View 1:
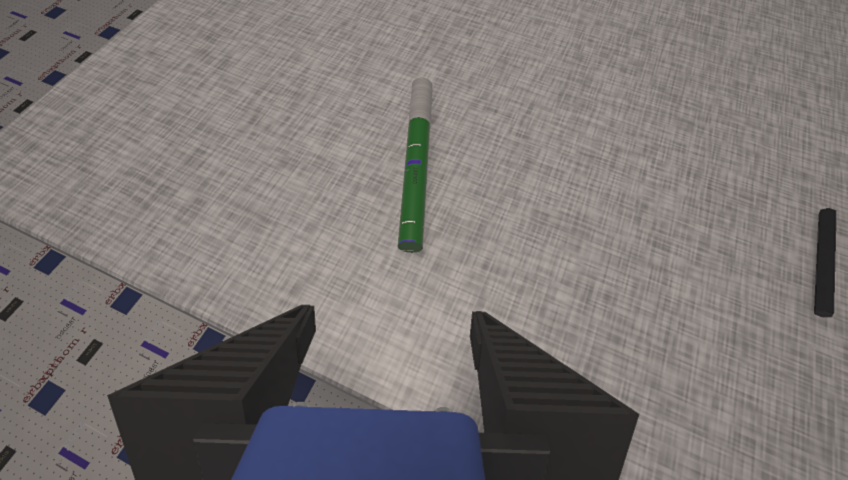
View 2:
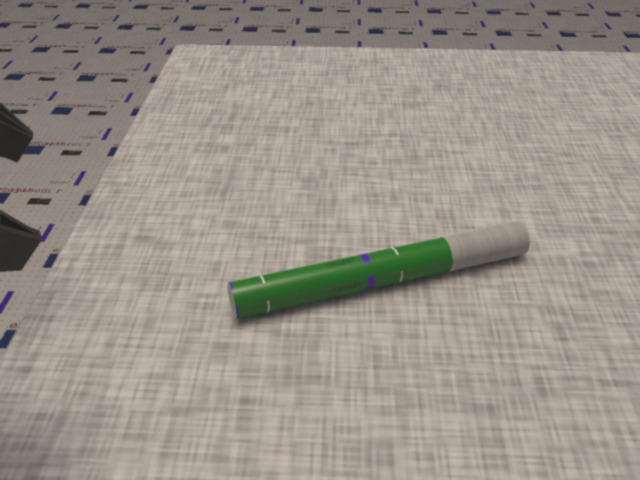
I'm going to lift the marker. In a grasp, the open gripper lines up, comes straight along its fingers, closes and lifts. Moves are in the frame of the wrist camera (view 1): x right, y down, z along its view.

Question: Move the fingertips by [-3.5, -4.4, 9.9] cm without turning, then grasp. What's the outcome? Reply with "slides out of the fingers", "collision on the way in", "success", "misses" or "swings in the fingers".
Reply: collision on the way in
